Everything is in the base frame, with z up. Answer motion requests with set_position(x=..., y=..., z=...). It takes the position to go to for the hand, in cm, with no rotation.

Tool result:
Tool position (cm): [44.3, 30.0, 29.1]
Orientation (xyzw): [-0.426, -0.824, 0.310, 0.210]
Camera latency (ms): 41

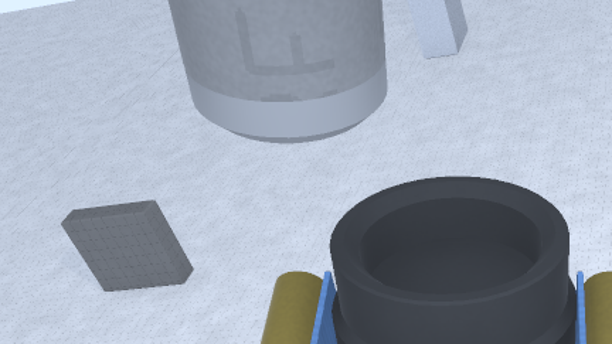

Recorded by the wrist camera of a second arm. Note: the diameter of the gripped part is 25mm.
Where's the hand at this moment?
[44.3, 30.0, 29.1]
